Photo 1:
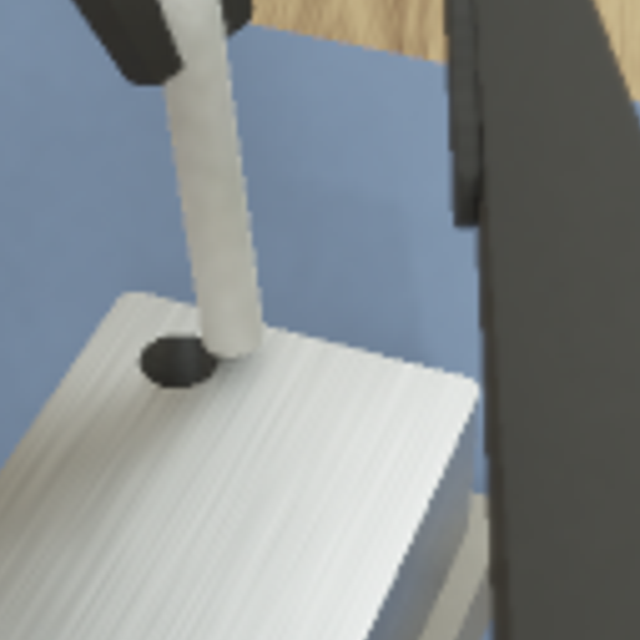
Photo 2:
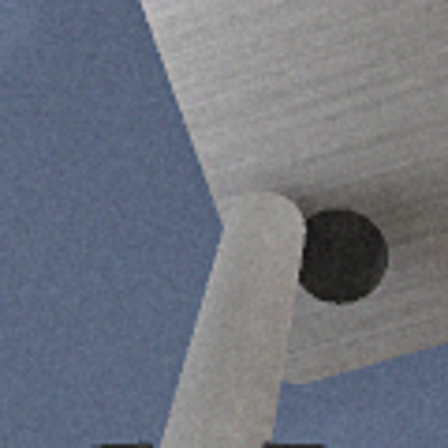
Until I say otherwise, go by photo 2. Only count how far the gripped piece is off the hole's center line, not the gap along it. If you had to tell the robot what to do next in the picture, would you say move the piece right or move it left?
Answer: I'd say move it right.
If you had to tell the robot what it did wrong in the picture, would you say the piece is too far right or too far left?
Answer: I'd say it's too far left.
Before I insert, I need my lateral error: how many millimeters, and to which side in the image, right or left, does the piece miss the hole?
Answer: 9.1 mm, left
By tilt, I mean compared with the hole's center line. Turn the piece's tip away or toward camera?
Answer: away
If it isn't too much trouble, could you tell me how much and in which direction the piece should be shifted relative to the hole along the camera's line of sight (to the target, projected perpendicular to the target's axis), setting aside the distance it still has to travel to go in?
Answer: 1.7 mm away from the camera
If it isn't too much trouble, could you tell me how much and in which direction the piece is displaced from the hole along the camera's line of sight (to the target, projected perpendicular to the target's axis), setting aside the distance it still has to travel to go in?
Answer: 1.7 mm toward the camera
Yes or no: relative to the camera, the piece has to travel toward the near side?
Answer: No
